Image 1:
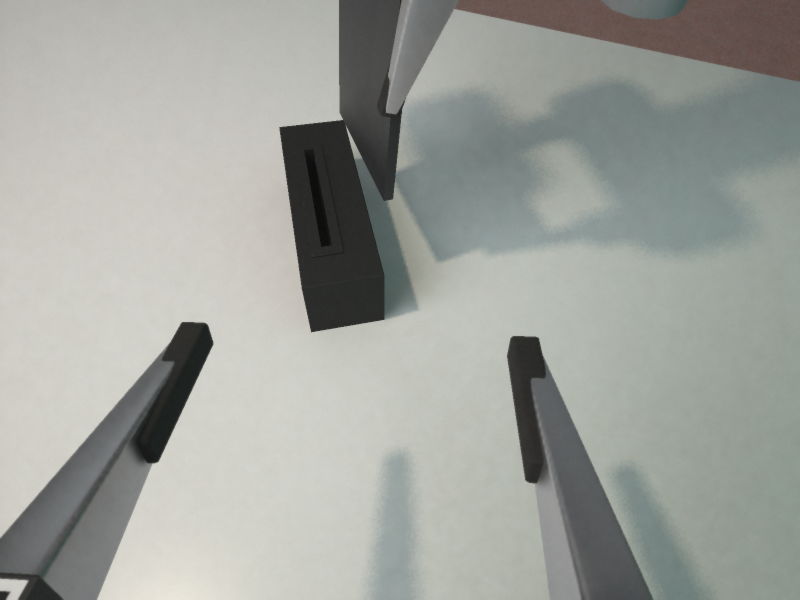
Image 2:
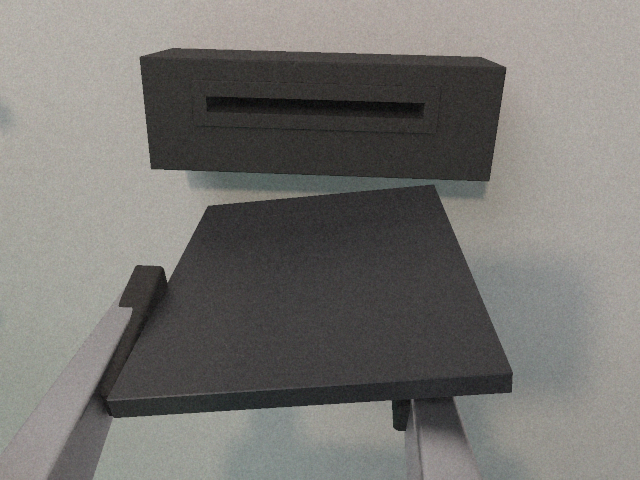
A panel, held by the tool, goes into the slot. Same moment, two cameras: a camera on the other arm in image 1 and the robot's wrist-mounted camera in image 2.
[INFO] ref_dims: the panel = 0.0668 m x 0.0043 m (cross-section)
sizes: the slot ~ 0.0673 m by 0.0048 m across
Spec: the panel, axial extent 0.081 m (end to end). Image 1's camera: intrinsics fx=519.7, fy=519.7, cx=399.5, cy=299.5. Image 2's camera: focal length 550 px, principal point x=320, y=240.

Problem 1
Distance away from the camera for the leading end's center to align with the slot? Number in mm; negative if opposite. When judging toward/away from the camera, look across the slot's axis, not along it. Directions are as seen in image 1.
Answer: -5.4

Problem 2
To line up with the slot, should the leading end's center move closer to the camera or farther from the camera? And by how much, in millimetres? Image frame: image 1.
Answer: 5.4 mm closer

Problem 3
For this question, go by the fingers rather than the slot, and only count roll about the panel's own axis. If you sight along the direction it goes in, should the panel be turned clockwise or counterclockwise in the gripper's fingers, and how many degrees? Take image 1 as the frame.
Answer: Clockwise, 8 degrees

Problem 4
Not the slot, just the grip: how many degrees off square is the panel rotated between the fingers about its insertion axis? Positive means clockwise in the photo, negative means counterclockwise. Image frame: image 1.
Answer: -8°

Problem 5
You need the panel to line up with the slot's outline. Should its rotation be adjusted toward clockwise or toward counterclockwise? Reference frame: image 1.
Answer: It should be adjusted toward clockwise.

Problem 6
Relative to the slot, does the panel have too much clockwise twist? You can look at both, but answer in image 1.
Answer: No.

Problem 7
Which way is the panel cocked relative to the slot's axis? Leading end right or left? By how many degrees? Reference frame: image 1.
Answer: 4° left

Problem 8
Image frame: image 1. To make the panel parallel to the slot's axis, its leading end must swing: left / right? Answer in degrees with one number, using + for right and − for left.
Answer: 4

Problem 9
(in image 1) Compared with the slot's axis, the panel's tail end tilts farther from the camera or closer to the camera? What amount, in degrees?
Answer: 1° farther

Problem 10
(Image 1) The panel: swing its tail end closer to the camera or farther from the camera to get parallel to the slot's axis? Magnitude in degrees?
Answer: 1° closer
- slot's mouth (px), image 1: x=316, y=194
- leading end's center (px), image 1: x=364, y=152
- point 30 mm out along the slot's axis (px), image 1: x=309, y=142
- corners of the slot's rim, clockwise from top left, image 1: x=304, y=150, x=313, y=149, x=331, y=245, x=321, y=246
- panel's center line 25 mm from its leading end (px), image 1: x=366, y=103
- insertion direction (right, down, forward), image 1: [-0.03, 0.58, 0.81]
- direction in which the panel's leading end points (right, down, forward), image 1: [-0.09, 0.61, 0.79]
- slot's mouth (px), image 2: x=314, y=107
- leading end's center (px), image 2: x=319, y=201
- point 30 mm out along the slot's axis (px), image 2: x=307, y=127
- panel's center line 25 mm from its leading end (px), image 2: x=317, y=240
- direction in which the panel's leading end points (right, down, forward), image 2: [0.03, -0.46, 0.89]
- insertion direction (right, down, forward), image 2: [0.05, -0.40, 0.92]
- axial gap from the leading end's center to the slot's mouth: 18.3 mm
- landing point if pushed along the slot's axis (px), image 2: x=322, y=182
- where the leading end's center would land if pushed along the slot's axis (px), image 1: x=365, y=183

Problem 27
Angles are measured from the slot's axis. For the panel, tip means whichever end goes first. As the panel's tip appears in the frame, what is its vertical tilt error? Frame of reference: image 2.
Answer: Tip tilted up

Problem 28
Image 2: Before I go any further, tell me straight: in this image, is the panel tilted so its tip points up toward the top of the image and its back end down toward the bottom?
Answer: Yes
